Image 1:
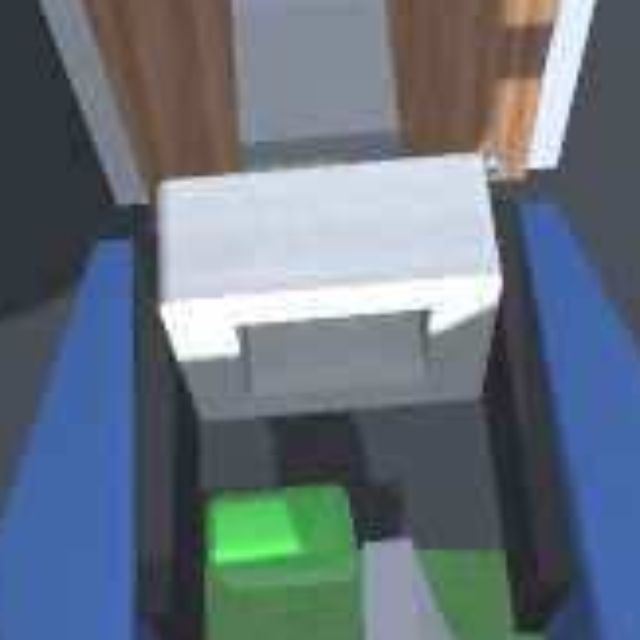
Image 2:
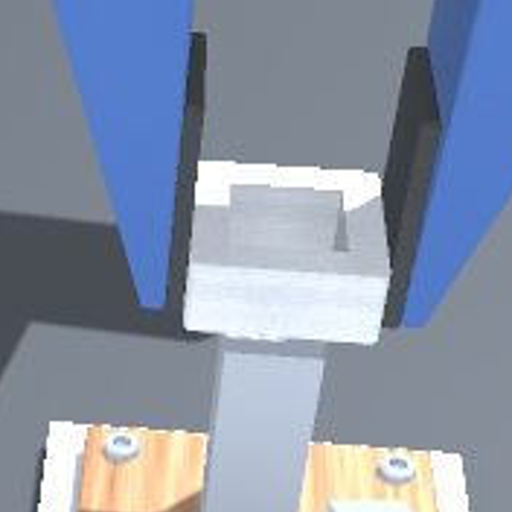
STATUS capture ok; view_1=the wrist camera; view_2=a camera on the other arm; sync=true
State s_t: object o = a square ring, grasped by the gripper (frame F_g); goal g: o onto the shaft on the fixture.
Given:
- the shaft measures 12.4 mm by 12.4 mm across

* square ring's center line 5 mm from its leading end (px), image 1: [330, 298]
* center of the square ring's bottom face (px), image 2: [277, 283]
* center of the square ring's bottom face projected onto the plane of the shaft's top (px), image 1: [319, 174]
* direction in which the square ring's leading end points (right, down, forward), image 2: [-0.02, 0.76, 0.65]
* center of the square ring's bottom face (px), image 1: [325, 241]
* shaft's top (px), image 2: [273, 326]
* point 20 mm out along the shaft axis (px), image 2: [294, 189]
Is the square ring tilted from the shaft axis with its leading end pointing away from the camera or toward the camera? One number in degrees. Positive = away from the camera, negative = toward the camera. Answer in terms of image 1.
0
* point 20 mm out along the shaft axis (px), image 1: [343, 409]
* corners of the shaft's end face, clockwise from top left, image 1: [239, 143], [399, 129], [398, 208], [254, 221]
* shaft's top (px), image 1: [323, 177]
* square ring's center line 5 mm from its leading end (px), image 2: [282, 249]
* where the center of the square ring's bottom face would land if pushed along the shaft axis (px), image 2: [271, 323]
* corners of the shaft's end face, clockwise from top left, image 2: [225, 294], [321, 301], [325, 359], [224, 352]
